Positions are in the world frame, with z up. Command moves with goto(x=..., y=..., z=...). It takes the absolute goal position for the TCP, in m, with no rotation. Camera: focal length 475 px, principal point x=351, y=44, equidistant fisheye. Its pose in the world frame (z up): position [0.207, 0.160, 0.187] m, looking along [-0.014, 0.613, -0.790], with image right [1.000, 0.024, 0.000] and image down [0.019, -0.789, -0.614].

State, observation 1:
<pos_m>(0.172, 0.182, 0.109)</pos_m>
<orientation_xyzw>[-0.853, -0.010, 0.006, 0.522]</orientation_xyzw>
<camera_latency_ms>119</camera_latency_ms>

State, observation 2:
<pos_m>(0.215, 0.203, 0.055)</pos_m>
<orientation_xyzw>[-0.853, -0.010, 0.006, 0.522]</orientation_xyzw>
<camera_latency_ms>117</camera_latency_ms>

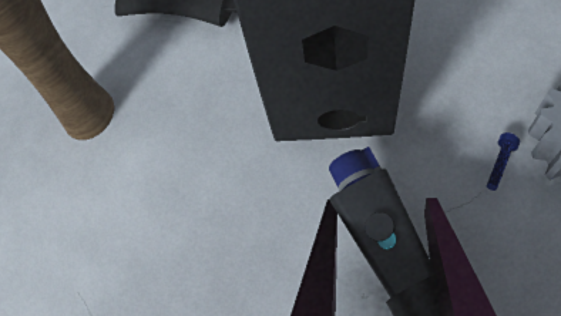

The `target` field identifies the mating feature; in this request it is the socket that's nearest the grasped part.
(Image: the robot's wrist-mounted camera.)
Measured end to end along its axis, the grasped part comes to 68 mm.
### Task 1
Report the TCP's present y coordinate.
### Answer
0.203
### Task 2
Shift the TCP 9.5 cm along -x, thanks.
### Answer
goto(x=0.120, y=0.203, z=0.055)
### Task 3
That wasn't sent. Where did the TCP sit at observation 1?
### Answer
(0.172, 0.182, 0.109)
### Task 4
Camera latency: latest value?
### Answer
117 ms
